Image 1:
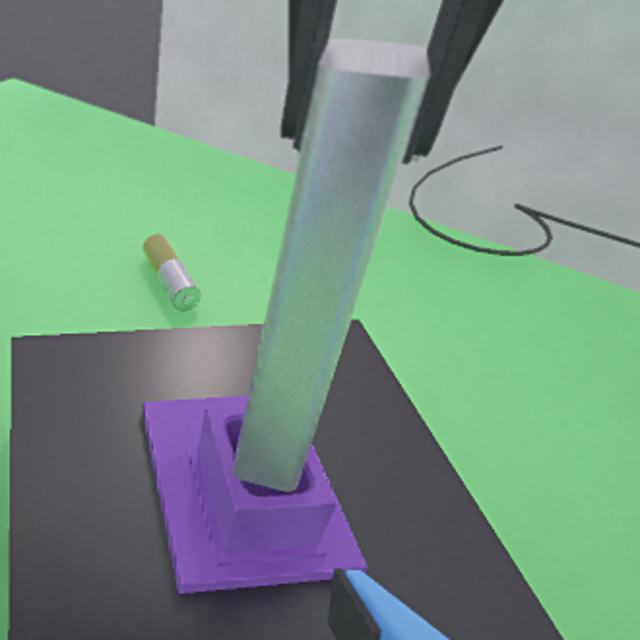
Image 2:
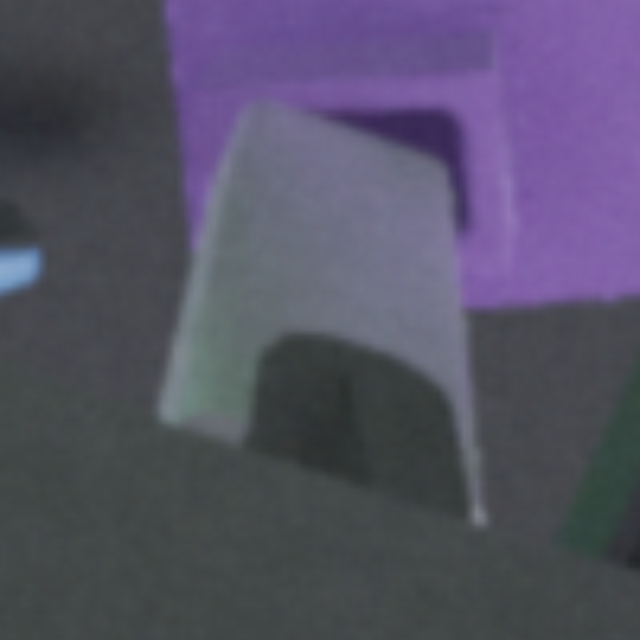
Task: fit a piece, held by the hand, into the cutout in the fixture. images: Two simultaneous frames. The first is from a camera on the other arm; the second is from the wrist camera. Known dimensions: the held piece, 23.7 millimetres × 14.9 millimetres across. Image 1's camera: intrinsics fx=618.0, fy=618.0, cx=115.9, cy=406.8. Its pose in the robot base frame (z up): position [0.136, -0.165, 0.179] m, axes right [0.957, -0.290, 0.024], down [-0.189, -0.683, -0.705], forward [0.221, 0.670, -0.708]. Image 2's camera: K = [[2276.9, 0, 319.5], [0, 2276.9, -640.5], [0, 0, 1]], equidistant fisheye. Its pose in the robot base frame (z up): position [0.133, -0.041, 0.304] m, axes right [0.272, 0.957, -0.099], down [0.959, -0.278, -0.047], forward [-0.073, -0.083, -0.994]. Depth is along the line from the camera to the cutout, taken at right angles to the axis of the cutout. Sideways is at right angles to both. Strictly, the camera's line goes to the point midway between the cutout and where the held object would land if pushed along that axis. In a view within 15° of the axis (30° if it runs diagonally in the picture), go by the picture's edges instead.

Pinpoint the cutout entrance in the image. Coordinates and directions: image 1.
[267, 452]
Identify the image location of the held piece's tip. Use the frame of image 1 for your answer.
[270, 450]
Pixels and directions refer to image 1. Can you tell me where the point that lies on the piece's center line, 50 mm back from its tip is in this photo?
[321, 259]
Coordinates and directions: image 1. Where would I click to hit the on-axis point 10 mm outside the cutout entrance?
[275, 423]
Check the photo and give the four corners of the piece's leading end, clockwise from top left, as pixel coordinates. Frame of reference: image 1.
[248, 412], [307, 426], [296, 494], [230, 477]
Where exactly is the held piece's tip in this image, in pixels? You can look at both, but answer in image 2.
[328, 190]
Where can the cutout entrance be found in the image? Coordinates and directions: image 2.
[352, 183]
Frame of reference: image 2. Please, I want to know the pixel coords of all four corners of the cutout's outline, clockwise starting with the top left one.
[233, 122], [459, 107], [471, 243], [248, 256]
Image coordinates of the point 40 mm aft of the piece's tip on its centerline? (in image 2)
[319, 325]
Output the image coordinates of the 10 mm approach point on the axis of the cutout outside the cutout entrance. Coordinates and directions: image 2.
[344, 212]
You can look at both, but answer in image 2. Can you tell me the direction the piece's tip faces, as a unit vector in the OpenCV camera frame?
[0.02, 0.05, 1.00]
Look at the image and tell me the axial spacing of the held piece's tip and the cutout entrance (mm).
3 mm
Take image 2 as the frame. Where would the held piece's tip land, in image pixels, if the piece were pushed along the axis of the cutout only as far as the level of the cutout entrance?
[331, 182]
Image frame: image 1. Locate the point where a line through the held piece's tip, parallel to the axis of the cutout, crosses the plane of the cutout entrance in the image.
[268, 459]
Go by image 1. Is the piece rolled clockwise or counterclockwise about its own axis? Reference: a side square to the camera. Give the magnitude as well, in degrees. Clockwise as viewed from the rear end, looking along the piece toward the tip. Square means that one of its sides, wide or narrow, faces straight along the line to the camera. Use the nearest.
Counterclockwise, 1°
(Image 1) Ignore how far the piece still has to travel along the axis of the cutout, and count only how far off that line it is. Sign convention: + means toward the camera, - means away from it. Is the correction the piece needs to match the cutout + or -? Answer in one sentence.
The correction is -.
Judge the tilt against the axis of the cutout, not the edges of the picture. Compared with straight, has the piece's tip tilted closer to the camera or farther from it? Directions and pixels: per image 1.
Closer to the camera.
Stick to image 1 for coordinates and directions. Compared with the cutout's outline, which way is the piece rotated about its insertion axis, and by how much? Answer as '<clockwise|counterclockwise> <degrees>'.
clockwise 26
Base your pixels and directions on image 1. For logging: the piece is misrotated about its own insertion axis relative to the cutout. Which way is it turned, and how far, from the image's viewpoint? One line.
clockwise 26 degrees
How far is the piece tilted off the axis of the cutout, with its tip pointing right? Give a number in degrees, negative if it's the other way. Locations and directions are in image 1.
+2
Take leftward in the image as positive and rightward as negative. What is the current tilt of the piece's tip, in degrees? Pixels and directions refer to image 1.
-2°
